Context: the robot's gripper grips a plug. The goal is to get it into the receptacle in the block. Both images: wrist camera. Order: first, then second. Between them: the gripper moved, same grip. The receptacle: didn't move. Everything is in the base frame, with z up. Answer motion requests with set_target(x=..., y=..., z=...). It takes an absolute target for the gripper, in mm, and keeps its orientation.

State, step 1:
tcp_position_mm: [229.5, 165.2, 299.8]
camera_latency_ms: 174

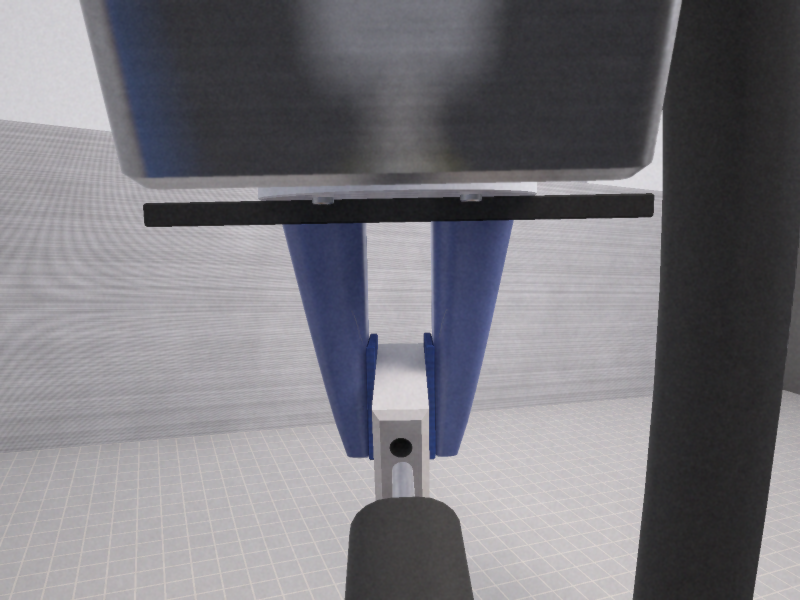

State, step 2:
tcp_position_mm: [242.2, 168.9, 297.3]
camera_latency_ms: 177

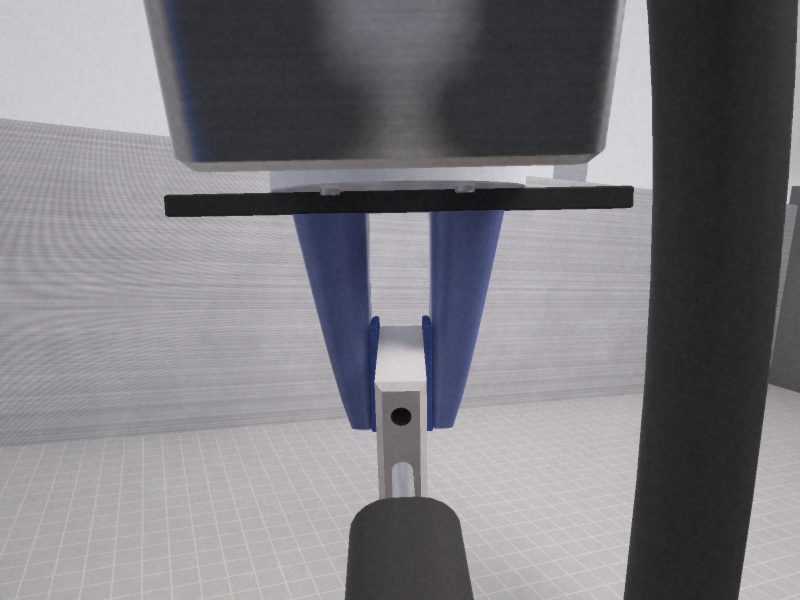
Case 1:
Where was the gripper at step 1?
[229.5, 165.2, 299.8]
